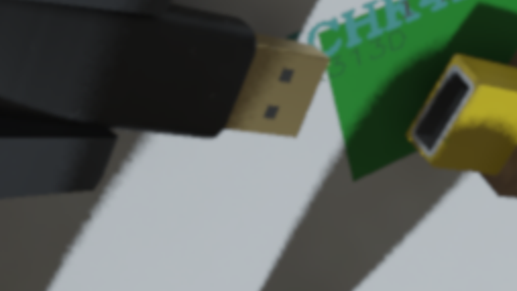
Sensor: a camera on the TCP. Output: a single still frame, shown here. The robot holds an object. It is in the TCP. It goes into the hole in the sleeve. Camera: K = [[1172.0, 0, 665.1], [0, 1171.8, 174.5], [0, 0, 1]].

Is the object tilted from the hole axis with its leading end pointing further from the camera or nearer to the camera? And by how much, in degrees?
Further, 1.1°

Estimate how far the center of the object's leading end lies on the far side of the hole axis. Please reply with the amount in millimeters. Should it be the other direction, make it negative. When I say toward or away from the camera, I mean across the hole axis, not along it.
-0.5

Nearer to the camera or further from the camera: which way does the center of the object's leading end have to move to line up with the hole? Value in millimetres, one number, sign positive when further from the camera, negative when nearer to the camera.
0.5

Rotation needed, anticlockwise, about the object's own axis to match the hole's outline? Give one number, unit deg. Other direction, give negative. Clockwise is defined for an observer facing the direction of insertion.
-9.6

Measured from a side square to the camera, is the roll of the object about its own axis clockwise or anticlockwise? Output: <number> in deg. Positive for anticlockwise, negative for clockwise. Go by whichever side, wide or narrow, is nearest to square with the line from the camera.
-21.3

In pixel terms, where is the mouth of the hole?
(442, 110)

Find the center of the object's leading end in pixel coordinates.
(305, 91)

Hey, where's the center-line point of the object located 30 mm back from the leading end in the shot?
(86, 57)

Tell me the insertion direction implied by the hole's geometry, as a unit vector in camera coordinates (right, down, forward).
[0.58, 0.08, 0.81]

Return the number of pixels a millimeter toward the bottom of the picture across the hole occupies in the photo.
6.6

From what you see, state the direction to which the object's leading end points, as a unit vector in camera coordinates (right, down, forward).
[0.56, 0.07, 0.82]

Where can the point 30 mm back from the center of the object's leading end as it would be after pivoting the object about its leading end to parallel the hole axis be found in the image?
(84, 54)

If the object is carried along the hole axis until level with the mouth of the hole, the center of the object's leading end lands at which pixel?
(443, 115)

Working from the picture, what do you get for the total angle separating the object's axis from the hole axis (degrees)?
1.2°
